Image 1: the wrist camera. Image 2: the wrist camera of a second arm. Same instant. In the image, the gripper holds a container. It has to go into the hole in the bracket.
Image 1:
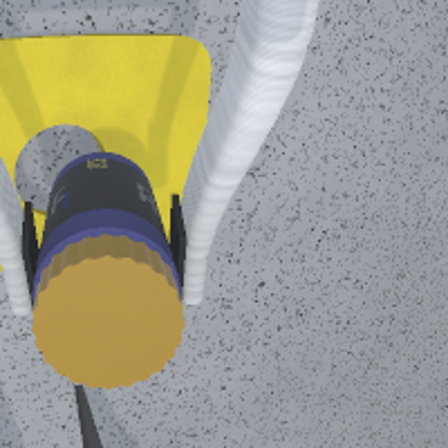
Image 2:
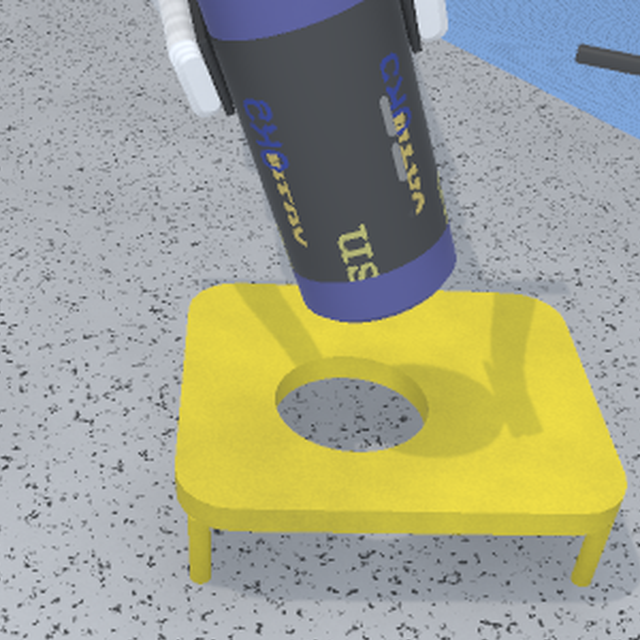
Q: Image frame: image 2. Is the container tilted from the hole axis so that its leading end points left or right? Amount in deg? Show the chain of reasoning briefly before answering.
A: Leading end at (380, 281)
50 mm back along its center line: (313, 50)
If it were straight, that would be at (409, 43)
The difference has a component of 95.0 px left
At about 5.42 px/mm, that's 95.0 / 5.42 = 17.5 mm
Its back end leans asin(17.5 / 50) = 20° that way, so its leading end points right
Answer: Right, 20 degrees
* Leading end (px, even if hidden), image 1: (101, 199)
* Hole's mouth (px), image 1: (61, 171)
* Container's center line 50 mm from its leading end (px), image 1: (104, 258)
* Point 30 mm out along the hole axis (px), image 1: (89, 197)
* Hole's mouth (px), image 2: (352, 401)
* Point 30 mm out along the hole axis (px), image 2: (364, 293)
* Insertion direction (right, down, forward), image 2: [-0.08, 0.72, 0.69]
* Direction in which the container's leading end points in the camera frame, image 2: [0.27, 0.71, 0.65]
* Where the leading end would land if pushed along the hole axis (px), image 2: (365, 402)
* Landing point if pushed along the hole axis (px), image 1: (70, 171)
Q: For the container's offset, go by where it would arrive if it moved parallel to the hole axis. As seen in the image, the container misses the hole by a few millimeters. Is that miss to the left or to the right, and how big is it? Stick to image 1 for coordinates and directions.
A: To the right, 3.3 mm
